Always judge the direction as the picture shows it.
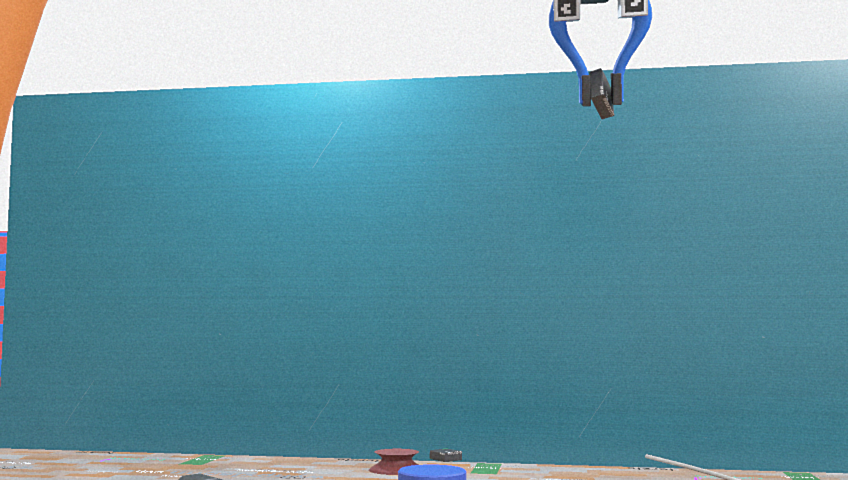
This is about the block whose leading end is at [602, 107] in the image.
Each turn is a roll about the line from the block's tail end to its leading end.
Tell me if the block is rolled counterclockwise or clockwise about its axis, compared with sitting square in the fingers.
counterclockwise
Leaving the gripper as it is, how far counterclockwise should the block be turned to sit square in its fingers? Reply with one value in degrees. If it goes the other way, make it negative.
-20
